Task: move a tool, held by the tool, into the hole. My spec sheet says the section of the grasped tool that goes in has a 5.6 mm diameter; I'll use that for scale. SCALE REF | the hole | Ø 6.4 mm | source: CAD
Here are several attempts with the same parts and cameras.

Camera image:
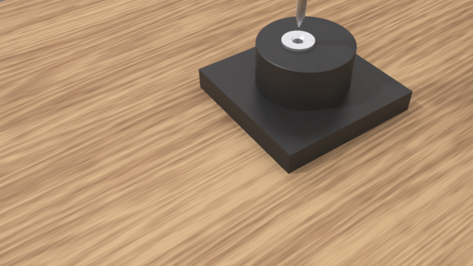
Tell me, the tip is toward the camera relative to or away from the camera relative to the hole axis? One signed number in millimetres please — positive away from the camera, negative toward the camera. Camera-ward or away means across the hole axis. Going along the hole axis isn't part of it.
-2.5
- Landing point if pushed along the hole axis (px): [297, 41]
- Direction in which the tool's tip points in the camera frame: [-0.02, 0.62, 0.78]
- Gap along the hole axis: 10.5 mm

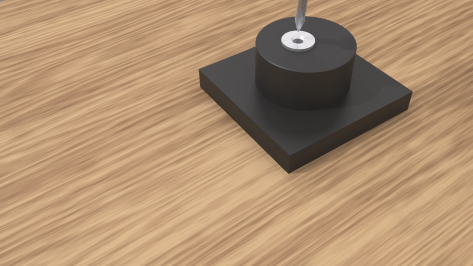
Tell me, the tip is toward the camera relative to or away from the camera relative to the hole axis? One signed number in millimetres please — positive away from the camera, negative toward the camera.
+1.3
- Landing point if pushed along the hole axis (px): [297, 38]
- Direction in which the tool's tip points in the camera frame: [-0.01, 0.54, 0.84]
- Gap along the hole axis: 5.1 mm
